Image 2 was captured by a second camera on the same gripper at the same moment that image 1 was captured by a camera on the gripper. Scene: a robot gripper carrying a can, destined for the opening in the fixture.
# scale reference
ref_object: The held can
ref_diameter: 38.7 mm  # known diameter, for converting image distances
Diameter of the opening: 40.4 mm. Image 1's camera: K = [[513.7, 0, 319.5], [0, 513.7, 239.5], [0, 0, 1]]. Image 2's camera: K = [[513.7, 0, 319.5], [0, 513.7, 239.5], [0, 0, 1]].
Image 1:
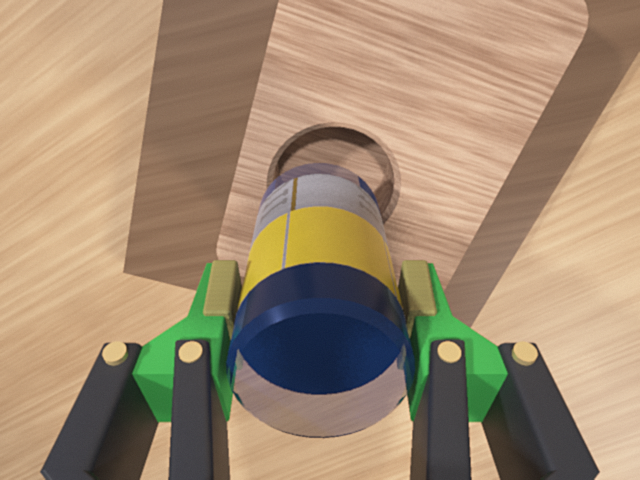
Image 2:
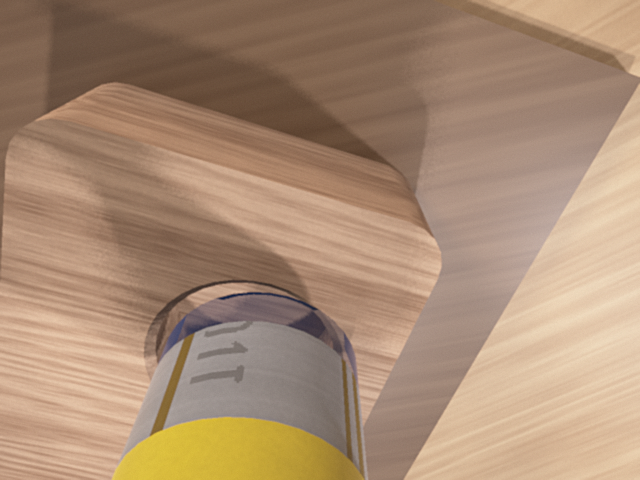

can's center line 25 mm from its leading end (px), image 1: (319, 258)
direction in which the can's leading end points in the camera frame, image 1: [-0.01, -0.50, 0.86]
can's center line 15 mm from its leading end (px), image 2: (253, 423)
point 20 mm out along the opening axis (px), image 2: (231, 435)
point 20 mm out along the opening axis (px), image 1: (335, 216)
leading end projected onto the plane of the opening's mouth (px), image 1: (319, 205)
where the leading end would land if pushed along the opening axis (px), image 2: (264, 340)
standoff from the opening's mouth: 0.0079 m
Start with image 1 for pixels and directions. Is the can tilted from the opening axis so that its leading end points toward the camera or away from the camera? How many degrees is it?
away, 1 degree
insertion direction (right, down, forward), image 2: [-0.01, -0.46, 0.89]
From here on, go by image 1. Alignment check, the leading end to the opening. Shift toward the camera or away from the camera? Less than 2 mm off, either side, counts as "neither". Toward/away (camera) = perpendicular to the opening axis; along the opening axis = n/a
toward
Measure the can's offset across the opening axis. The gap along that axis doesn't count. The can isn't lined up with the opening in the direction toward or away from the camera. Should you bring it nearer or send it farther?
Nearer
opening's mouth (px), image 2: (244, 364)
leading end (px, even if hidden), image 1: (318, 216)
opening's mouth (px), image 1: (333, 187)
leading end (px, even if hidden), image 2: (261, 365)
